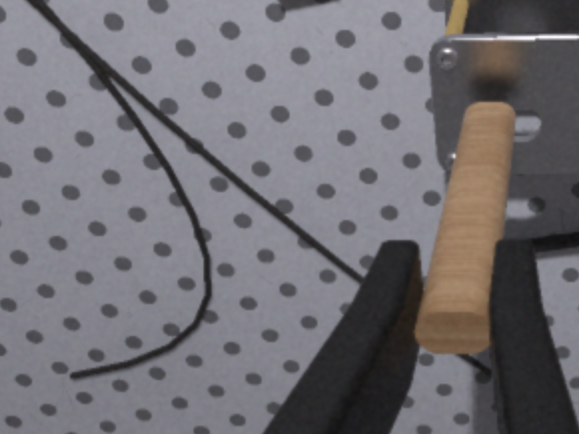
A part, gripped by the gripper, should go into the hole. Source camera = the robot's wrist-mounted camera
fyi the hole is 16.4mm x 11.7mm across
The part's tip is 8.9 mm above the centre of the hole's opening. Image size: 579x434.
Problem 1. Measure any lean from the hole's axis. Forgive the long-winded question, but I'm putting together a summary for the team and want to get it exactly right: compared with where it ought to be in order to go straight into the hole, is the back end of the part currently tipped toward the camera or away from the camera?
Toward
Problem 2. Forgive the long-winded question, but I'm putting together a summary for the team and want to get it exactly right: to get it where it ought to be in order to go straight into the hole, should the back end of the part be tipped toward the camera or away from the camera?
Away
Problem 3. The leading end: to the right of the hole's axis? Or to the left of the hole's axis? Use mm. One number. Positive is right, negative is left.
-6.8
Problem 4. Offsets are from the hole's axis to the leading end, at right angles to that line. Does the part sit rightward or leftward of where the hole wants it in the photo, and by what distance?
Leftward, 6.8 mm
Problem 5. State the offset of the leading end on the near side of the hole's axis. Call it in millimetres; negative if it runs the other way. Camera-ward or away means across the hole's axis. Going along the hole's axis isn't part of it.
7.0
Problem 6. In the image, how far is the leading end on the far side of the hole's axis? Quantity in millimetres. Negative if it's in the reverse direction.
-7.0
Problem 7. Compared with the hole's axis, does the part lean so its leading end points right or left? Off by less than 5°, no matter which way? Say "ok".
ok
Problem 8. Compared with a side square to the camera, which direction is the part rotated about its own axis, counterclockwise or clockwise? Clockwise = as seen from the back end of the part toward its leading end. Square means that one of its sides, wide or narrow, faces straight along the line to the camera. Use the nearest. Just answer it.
Counterclockwise
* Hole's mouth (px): (513, 125)
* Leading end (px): (490, 117)
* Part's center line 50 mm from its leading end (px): (472, 225)
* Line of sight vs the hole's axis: 30°
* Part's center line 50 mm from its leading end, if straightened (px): (476, 231)
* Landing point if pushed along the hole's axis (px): (492, 102)
